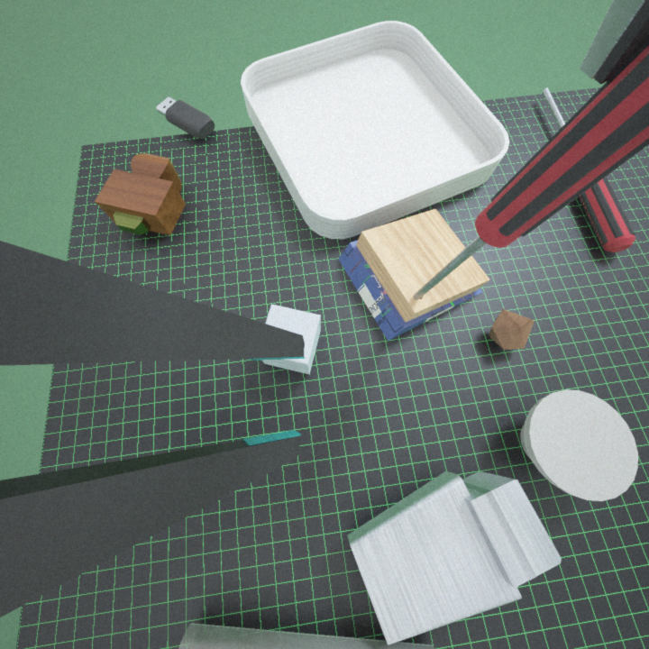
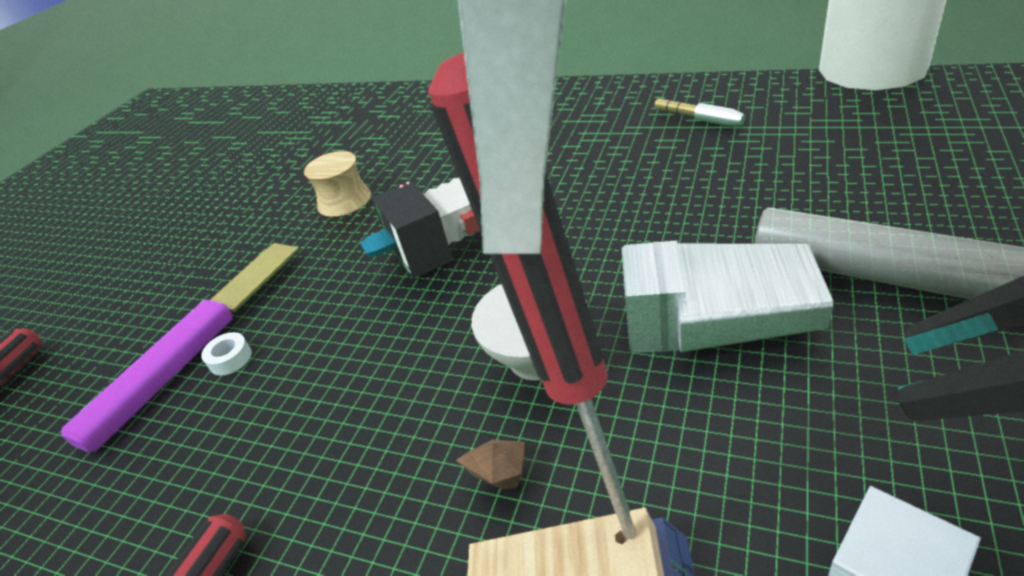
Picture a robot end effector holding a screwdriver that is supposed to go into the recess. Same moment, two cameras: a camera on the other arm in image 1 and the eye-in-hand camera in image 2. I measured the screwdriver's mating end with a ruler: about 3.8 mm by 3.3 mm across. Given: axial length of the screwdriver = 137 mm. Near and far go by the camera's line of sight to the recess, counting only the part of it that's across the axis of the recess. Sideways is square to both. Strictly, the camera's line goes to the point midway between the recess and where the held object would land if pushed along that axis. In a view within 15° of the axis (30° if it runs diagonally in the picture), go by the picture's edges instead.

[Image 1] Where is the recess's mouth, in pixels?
(419, 296)

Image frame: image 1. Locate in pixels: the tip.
(415, 297)

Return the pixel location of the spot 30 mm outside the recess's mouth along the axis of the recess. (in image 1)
(450, 263)

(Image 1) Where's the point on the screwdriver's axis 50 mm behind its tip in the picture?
(473, 246)

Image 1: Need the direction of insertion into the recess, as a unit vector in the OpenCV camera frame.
[-0.18, 0.41, 0.89]

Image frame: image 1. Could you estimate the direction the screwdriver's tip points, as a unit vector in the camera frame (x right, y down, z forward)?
[-0.15, 0.30, 0.94]

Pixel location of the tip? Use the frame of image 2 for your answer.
(630, 534)

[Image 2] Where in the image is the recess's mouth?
(621, 537)

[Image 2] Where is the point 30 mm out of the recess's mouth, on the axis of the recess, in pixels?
(588, 482)

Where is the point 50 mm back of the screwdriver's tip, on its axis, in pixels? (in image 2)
(588, 414)

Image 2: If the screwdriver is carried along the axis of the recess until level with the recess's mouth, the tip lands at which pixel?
(631, 535)

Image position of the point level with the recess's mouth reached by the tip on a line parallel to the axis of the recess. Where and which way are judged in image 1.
(415, 297)

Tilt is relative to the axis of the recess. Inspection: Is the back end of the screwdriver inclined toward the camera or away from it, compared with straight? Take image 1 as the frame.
The back end is inclined 6° toward the camera.

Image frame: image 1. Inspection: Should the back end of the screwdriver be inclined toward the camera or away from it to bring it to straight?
The back end should be inclined 6° away from the camera.

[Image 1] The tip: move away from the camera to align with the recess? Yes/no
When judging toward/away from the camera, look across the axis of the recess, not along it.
yes

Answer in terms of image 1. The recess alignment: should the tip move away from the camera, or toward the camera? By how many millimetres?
away, 2.7 mm
